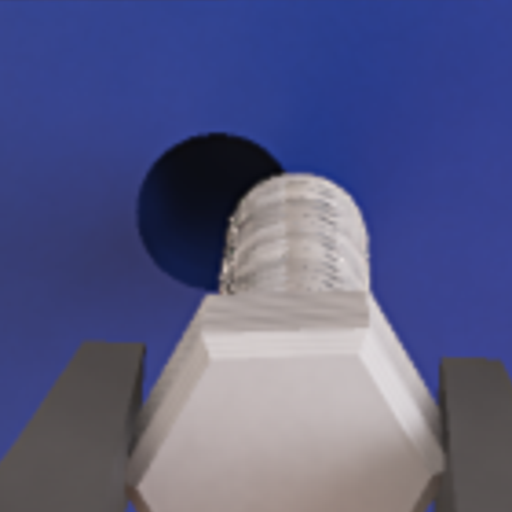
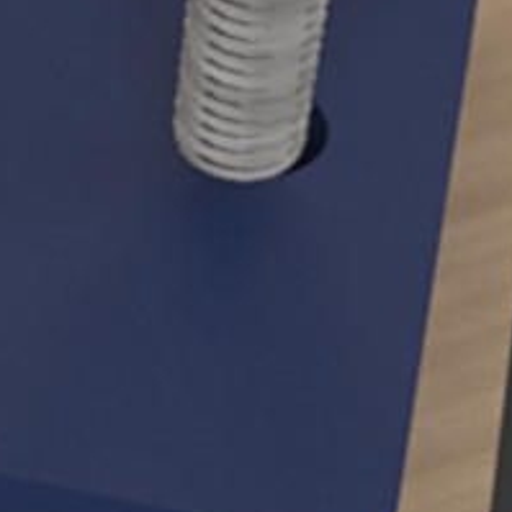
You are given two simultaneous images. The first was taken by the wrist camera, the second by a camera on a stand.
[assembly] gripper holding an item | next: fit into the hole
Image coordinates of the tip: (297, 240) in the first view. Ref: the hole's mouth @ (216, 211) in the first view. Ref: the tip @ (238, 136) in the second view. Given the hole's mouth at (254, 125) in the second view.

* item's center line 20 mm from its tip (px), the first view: (291, 357)
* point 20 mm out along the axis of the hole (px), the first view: (184, 322)
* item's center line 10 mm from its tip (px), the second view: (251, 39)
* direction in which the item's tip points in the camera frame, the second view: [-0.05, 0.74, 0.67]
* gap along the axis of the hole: 4 mm
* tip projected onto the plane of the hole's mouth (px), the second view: (232, 175)
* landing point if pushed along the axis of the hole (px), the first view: (300, 221)

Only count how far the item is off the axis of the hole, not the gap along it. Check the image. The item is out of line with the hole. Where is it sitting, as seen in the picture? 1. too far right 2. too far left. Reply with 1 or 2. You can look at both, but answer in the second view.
2

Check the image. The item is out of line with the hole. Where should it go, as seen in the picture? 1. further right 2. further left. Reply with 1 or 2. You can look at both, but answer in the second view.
1

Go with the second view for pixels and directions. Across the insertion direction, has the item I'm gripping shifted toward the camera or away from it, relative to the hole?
It has shifted toward the camera.

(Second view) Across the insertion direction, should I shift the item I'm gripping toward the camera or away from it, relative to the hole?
I should shift it away from the camera.

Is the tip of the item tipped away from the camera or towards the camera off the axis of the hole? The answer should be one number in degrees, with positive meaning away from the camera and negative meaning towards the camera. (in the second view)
3
